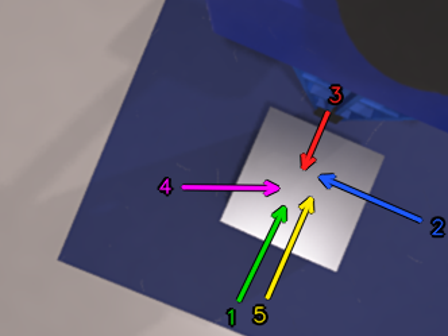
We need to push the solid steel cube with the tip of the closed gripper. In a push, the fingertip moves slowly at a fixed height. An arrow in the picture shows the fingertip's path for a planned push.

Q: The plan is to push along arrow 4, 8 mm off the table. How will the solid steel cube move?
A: It slides along with almost no turn.
